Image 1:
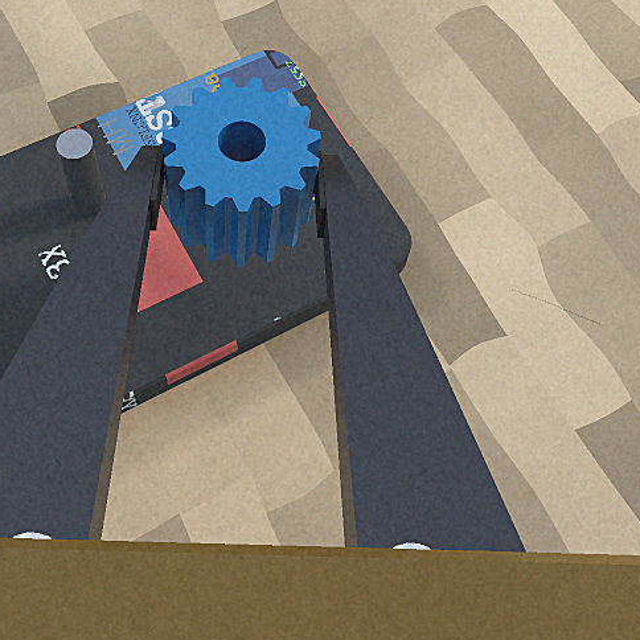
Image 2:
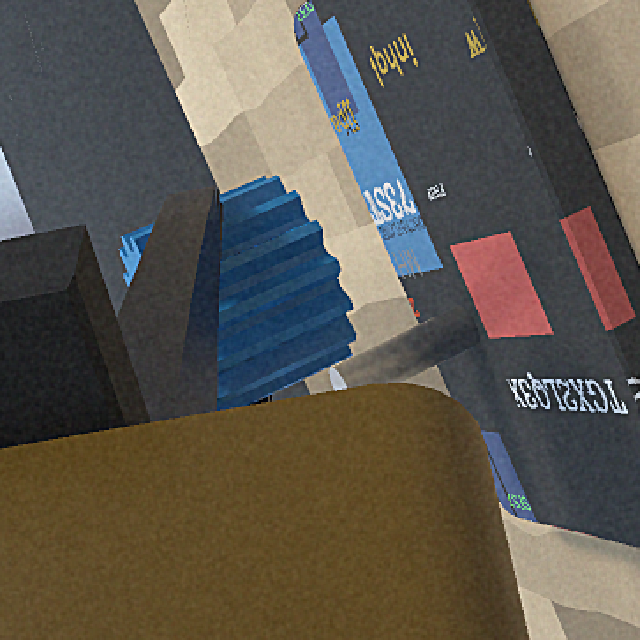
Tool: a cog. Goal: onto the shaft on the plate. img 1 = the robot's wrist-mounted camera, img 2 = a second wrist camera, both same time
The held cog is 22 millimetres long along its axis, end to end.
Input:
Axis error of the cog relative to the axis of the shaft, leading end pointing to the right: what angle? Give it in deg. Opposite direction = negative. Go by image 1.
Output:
-1

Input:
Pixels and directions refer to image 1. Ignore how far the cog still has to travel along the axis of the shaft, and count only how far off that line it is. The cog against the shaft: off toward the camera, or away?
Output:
toward the camera

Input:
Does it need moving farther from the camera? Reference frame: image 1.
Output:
Yes.

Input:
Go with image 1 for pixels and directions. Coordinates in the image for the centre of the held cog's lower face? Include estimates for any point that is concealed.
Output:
[239, 202]

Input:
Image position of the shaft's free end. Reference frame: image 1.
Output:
[74, 143]

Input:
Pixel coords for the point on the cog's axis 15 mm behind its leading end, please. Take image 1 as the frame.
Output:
[241, 161]

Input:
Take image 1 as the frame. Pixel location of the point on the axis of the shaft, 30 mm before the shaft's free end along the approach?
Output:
[50, 53]

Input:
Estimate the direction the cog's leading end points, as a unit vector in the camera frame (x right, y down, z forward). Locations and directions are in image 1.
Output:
[-0.06, 0.49, 0.87]

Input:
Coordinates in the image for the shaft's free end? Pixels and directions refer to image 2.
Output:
[340, 387]

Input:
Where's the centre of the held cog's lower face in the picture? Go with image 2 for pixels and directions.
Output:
[304, 268]

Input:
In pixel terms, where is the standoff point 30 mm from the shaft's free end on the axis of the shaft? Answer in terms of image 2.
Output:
[180, 466]

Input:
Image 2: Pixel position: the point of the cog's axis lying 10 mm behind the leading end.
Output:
[242, 296]

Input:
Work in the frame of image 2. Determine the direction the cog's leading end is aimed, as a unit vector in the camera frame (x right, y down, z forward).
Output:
[0.87, -0.41, 0.27]

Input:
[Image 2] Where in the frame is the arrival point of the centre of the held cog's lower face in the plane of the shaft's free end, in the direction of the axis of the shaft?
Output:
[346, 248]

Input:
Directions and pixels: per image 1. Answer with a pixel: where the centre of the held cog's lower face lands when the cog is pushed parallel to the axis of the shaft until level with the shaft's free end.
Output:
[239, 219]

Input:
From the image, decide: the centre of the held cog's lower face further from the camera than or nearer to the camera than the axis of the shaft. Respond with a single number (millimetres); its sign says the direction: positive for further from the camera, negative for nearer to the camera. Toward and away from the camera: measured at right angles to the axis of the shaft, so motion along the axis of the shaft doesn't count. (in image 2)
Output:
-34.1
